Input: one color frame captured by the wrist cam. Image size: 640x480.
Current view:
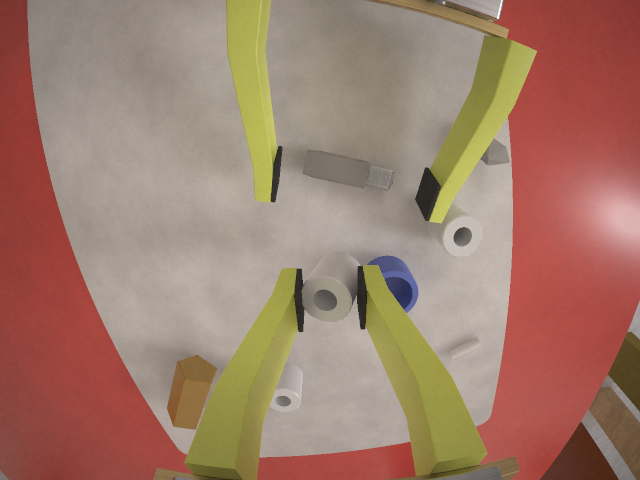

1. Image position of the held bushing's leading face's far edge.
(345, 294)
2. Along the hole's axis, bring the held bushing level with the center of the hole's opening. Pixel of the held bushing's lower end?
(338, 266)
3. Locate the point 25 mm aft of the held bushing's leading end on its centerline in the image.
(327, 295)
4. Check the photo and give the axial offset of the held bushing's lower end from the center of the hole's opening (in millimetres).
10 mm
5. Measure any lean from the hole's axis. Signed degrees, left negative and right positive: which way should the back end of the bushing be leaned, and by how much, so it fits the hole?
+16°
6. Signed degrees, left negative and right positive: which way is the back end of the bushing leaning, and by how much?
-16°
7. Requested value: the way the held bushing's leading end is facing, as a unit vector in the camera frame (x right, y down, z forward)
[0.28, -0.34, 0.90]
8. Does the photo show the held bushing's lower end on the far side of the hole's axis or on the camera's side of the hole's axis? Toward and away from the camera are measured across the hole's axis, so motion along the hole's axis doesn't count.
Camera's side
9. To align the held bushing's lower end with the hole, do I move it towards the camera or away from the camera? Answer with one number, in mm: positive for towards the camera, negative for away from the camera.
-28
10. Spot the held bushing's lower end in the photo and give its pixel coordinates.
(339, 273)
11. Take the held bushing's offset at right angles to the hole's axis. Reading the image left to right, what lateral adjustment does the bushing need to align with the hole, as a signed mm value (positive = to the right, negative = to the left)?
+26 mm
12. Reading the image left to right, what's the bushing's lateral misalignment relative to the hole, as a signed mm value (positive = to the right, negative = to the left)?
-26 mm
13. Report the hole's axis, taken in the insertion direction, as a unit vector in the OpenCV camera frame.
[0.01, -0.34, 0.94]
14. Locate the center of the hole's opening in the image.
(391, 296)
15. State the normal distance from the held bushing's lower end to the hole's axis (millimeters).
38 mm
